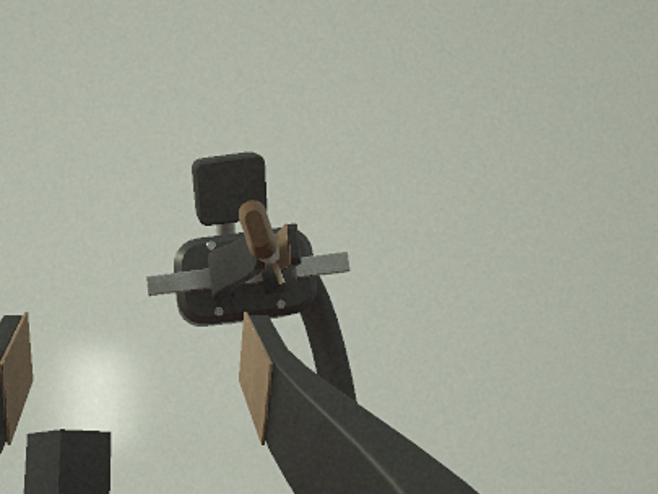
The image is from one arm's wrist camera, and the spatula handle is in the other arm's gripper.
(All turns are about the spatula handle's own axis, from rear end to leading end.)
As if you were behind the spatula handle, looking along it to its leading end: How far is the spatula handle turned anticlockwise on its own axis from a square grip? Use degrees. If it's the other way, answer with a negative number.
-11.9

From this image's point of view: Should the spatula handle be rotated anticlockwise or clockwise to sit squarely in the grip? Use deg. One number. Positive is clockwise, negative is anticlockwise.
11.9

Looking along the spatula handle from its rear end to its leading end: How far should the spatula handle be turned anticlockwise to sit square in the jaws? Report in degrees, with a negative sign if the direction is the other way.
11.9

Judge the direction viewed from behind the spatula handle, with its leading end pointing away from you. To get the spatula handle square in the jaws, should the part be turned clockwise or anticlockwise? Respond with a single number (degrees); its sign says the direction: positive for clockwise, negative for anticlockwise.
-11.9
